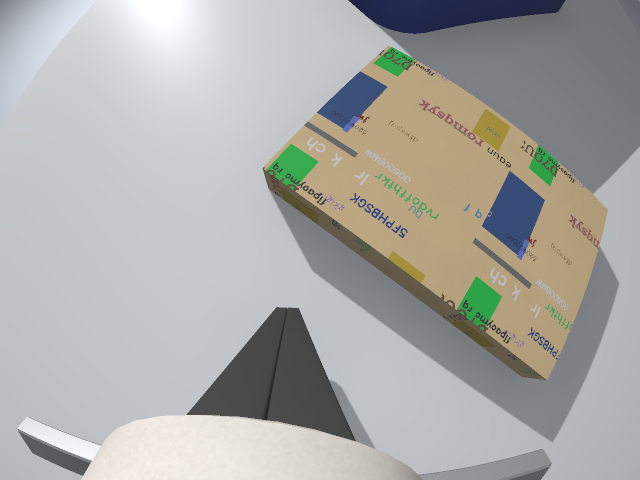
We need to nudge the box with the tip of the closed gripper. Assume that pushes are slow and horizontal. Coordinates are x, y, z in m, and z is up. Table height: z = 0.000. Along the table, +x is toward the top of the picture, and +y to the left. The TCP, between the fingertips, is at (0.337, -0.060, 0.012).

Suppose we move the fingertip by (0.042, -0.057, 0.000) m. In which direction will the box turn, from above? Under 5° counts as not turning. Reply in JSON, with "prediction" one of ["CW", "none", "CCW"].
{"prediction": "none"}
